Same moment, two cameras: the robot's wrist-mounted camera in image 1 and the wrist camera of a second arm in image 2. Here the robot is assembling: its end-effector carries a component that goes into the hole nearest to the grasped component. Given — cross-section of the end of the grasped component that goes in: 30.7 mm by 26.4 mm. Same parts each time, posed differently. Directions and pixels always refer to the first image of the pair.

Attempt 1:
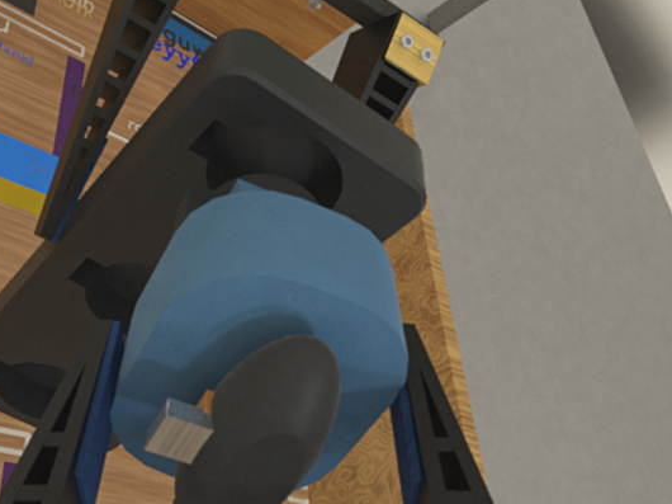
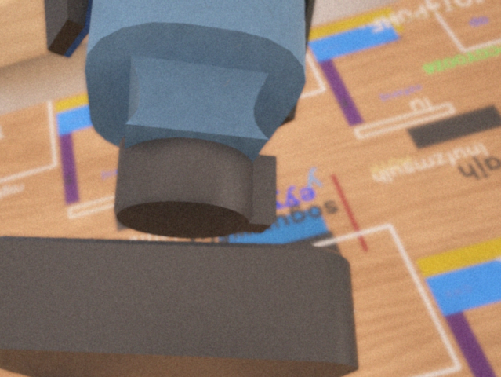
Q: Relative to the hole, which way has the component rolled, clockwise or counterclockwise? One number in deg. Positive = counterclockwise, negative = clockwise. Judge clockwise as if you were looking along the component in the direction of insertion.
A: +11

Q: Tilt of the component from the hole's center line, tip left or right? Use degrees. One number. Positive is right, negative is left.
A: -4

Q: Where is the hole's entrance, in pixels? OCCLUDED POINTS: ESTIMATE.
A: (273, 179)

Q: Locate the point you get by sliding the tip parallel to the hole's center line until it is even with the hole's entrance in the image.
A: (267, 185)

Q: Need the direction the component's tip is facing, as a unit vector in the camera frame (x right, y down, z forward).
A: [0.01, -0.52, 0.85]

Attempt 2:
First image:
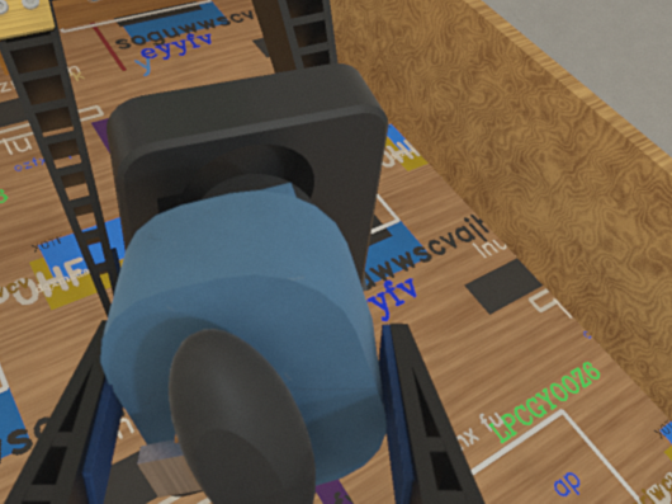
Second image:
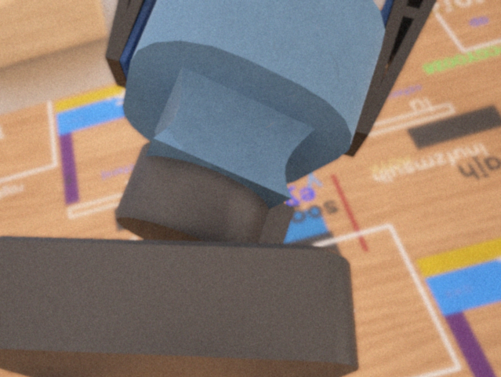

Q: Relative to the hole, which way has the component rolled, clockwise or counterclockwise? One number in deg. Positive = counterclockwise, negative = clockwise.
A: +17

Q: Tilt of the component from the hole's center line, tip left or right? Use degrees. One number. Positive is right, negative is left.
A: +15

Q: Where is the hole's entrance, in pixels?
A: (248, 197)

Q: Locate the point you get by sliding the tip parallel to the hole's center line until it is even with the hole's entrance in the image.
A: (248, 200)

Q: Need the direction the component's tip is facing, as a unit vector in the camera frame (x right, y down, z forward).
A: [0.01, -0.52, 0.85]

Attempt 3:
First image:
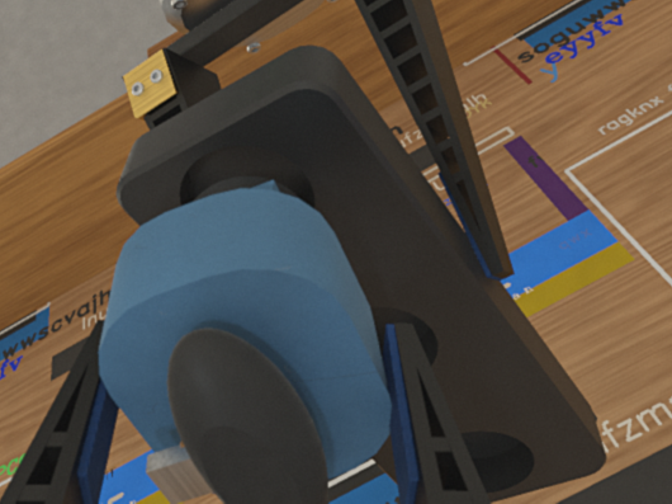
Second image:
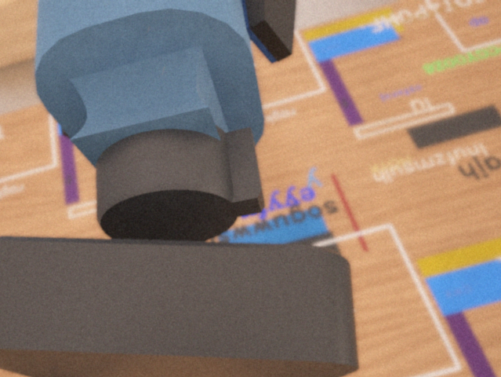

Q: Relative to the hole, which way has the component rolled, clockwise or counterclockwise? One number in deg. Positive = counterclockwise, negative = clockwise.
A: -12

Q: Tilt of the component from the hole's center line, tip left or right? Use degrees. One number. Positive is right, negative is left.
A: -6

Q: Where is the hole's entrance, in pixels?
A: (246, 201)

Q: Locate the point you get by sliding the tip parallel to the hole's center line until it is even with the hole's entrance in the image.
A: (251, 194)

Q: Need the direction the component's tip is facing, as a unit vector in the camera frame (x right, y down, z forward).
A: [-0.04, -0.50, 0.87]

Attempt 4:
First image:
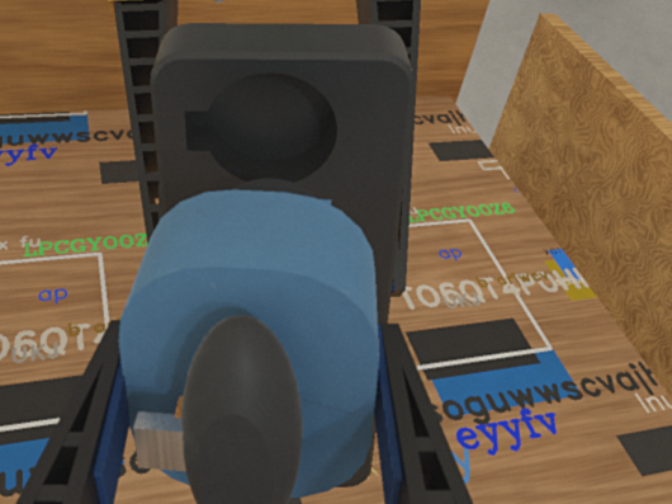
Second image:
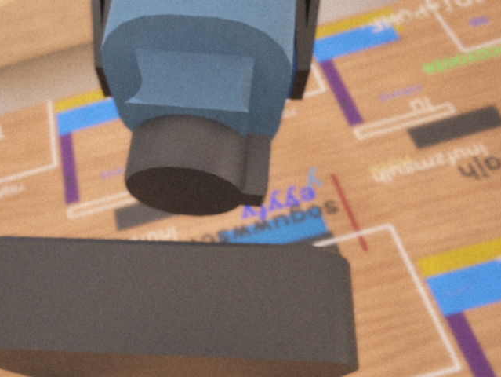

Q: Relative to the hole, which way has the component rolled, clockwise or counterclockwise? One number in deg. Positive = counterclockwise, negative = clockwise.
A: 0

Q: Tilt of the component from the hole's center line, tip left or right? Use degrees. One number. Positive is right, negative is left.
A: +4

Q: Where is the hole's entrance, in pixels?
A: (270, 132)

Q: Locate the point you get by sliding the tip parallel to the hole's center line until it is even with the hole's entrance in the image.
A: (273, 169)

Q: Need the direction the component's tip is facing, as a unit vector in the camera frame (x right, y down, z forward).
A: [0.09, -0.48, 0.88]
